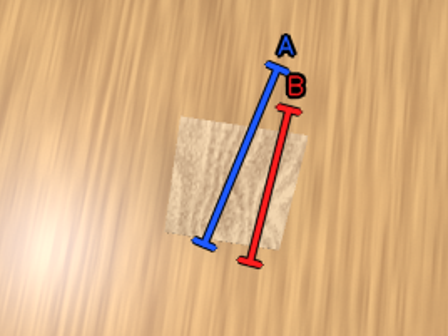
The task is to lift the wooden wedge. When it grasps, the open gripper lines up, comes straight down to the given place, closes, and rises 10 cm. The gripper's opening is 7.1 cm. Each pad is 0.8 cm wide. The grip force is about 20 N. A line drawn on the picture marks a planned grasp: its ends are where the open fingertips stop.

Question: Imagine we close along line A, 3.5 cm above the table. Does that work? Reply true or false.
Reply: false
